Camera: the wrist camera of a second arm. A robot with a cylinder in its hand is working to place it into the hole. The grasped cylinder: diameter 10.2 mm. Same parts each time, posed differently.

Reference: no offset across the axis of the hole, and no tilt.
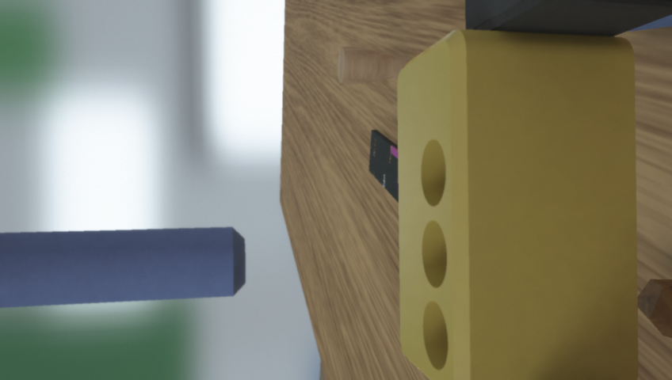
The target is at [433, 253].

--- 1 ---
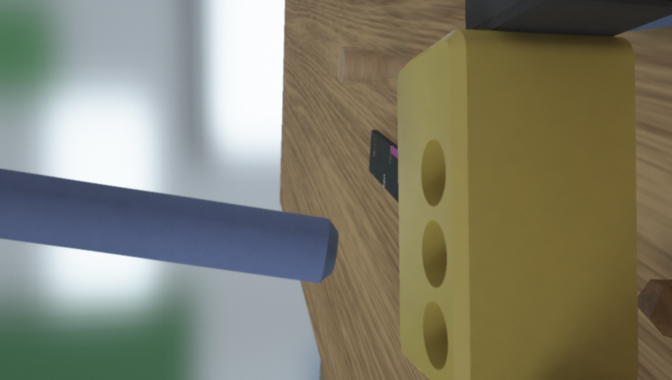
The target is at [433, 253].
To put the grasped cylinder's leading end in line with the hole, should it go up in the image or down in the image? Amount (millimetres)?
Down, 0.8 mm
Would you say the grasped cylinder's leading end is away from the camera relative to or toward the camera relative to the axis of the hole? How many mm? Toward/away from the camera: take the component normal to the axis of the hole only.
Away, 1.9 mm
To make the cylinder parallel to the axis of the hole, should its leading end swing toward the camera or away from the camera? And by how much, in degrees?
Away, 4°
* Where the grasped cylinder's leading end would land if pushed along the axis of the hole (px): [429, 248]

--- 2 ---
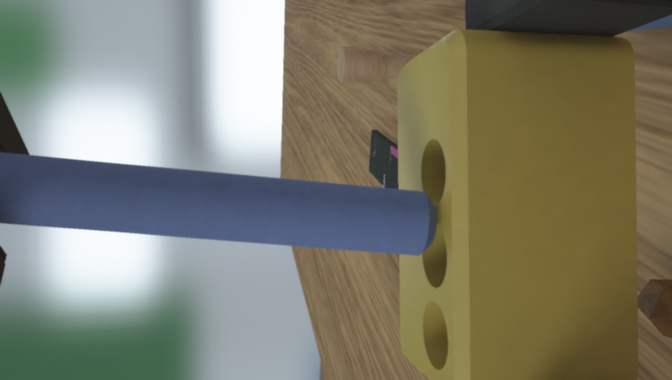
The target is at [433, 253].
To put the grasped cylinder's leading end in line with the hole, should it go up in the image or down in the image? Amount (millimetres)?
Down, 4.7 mm
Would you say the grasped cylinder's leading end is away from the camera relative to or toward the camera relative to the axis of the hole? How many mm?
Toward, 0.6 mm
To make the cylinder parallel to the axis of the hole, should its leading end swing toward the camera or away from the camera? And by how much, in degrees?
Away, 4°
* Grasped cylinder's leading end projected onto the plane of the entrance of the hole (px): [433, 224]

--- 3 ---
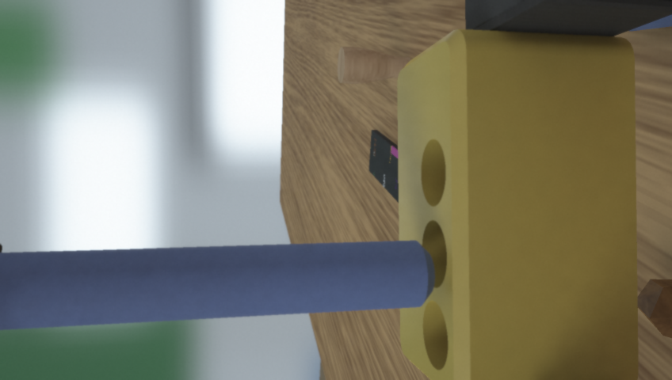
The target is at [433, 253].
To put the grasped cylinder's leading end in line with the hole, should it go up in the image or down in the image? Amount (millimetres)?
Up, 2.9 mm
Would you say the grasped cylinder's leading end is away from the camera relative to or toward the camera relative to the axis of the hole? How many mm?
Toward, 1.8 mm
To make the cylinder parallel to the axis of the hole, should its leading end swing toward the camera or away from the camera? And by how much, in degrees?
0°
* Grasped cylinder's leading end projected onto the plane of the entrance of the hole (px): [439, 272]

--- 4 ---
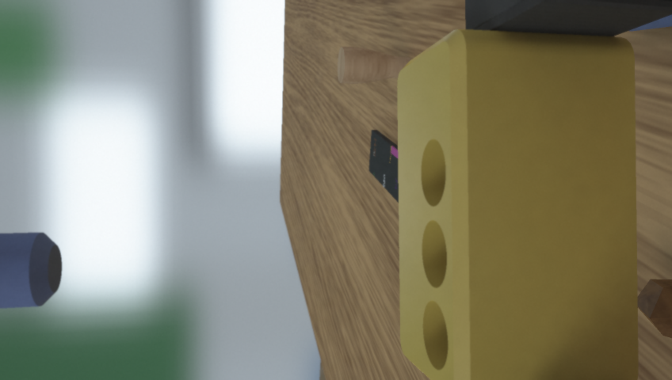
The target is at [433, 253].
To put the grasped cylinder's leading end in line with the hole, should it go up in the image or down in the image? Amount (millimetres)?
Up, 0.1 mm
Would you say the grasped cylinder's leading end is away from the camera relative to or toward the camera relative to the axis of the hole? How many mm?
0.0 mm
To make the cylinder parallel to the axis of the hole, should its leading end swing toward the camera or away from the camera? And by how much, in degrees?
0°
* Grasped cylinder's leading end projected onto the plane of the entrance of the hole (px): [433, 254]

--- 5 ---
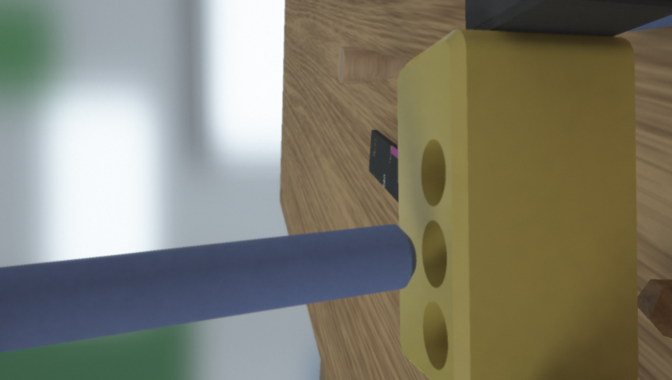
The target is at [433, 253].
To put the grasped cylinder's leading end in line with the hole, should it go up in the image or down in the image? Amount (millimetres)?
0.0 mm
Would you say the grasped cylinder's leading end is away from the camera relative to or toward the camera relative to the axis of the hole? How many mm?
Away, 0.1 mm
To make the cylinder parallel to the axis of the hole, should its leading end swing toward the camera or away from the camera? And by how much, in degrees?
Toward, 9°
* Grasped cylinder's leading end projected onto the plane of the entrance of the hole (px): [433, 254]
